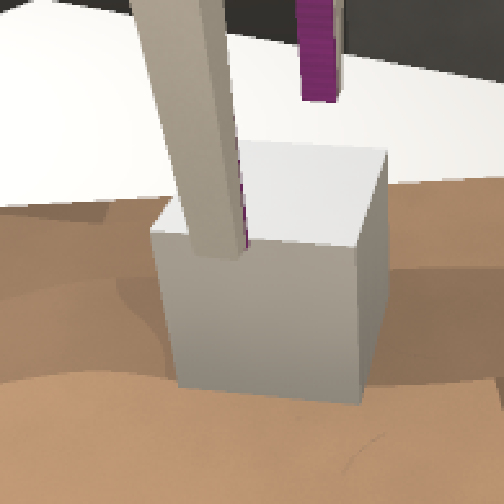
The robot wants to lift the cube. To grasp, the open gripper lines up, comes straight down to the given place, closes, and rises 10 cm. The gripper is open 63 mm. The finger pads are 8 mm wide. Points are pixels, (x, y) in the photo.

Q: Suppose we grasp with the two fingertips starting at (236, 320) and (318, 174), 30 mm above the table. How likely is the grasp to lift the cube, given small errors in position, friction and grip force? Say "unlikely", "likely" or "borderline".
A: likely
